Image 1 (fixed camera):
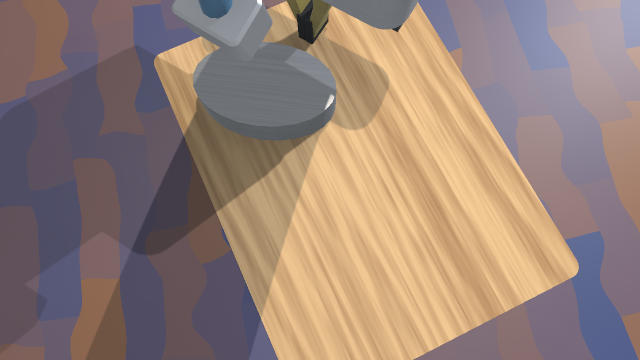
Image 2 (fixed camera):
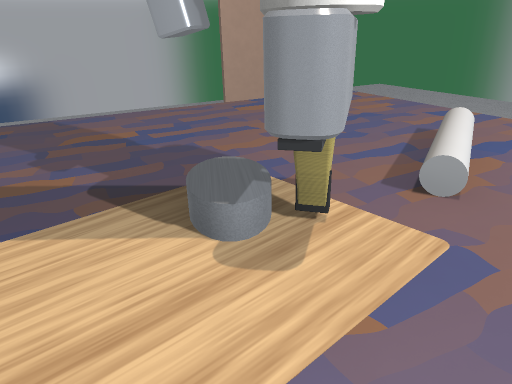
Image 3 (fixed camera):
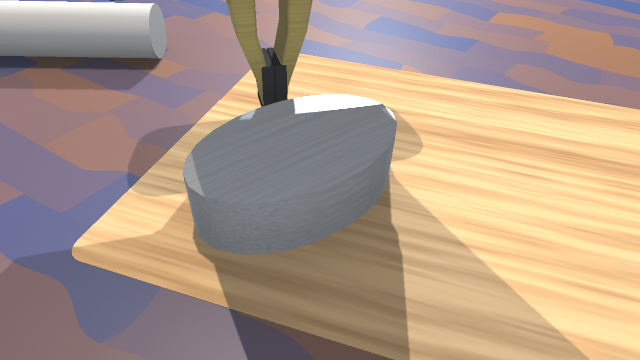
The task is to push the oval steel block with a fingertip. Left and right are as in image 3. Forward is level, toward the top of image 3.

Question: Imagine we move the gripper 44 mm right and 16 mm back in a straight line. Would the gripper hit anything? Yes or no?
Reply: Yes
